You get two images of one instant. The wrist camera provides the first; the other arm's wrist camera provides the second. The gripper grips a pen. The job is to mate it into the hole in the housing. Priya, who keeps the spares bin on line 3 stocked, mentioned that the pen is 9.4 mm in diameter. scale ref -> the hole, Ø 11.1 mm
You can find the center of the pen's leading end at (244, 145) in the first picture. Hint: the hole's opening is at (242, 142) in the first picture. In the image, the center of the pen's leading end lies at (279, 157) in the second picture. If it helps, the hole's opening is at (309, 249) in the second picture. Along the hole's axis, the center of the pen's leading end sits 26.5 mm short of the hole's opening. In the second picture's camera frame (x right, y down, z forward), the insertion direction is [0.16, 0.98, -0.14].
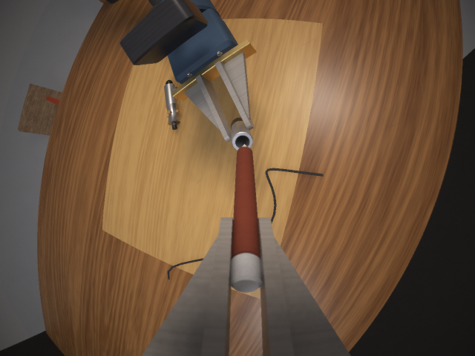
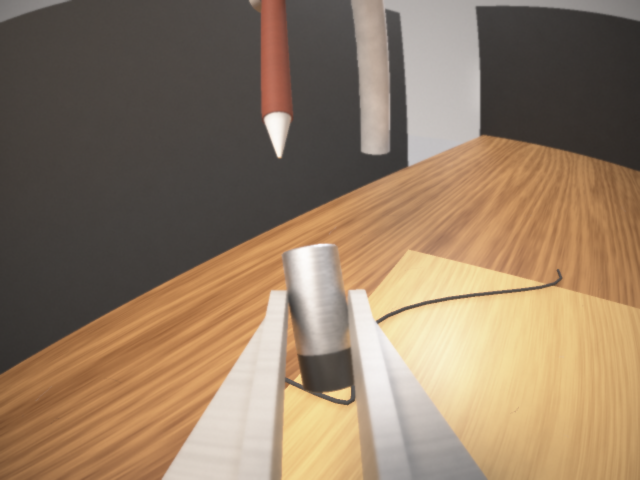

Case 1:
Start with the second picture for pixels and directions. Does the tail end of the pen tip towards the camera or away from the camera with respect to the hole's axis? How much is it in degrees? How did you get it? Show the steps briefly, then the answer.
Leading end at (279, 157)
50 mm back along its center line: (274, 34)
If it were straight, that would be at (266, 38)
The difference has a component of 3.2 px towards the camera
At about 1.93 px/mm, that's 3.2 / 1.93 = 1.7 mm
Its tail end leans asin(1.7 / 50) = 2° that way, so its leading end points away from the camera
=> 2° towards
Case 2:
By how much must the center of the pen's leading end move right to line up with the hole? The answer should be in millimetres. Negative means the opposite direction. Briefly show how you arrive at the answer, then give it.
Leading end at (279, 157), hole at (309, 249)
Gap along the axis ≈ 26.5 mm
Pushed straight in, it lands at (292, 248)
Its miss has a component of 16.9 px left
Scale that way ≈ 3.62 px/mm
Offset = 16.9 / 3.62 = 4.7 mm
=> 4.7
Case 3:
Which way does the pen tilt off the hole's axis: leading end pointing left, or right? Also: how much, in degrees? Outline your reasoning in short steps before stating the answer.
Leading end at (279, 157)
50 mm back along its center line: (274, 34)
If it were straight, that would be at (266, 38)
The difference has a component of 8.2 px right
At about 2.82 px/mm, that's 8.2 / 2.82 = 2.9 mm
Its tail end leans asin(2.9 / 50) = 3° that way, so its leading end points left
=> 3° left
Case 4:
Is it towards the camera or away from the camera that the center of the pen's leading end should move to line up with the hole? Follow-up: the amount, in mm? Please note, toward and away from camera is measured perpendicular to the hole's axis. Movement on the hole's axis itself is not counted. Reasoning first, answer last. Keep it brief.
The second picture: leading end at (279, 157), hole at (309, 249)
The first picture: leading end at (244, 145), hole at (242, 142)
Let g be the gap along the axis, d the offset away from the second picture's camera, and s the offset to the right in the second picture
s ≈ -4.7 mm
In the second picture it looks 27.3 mm out along the axis: 0.99 g - 0.13 d = 27.3
In the first picture it looks 2.1 mm out along the axis: 0.39 g + 0.83 d + 0.4 s = 2.1
Solving: g = 26.6 mm, d = -7.7 mm
=> 7.7 mm away
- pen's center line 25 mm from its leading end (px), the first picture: (244, 163)
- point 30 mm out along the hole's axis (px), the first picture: (245, 159)
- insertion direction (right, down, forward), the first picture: [-0.05, -0.54, 0.84]
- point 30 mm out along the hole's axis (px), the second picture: (295, 155)
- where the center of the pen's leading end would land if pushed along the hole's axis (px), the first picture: (241, 131)
